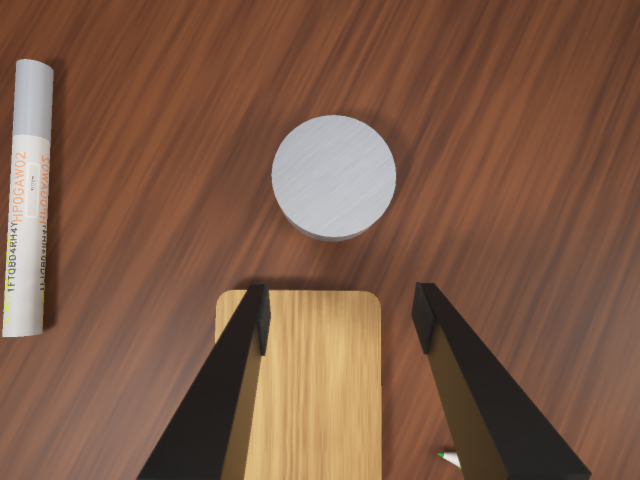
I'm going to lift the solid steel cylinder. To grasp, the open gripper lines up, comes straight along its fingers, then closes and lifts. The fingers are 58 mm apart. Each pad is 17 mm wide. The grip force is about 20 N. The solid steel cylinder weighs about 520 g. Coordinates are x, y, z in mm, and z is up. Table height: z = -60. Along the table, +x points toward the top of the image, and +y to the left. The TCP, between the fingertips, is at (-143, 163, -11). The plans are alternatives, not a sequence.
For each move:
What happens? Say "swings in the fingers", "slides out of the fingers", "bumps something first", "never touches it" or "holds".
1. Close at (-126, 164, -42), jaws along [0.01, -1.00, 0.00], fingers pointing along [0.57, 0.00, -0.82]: never touches it
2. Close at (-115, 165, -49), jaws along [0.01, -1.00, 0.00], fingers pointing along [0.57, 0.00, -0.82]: slides out of the fingers
